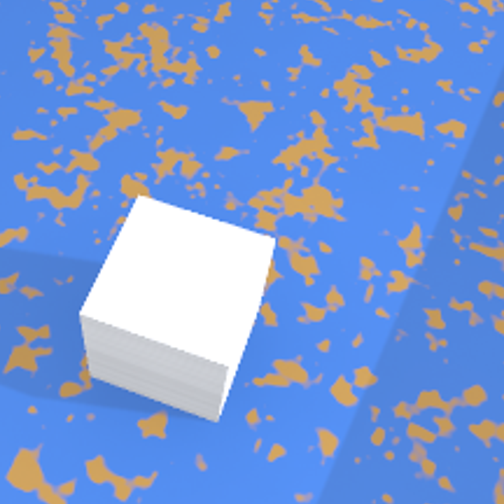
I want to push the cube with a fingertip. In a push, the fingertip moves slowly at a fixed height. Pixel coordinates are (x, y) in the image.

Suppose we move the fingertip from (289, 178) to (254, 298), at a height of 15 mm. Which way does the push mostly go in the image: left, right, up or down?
down

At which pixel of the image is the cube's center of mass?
(178, 310)

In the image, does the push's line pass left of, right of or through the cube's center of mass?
Right of it

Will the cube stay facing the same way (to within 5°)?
No
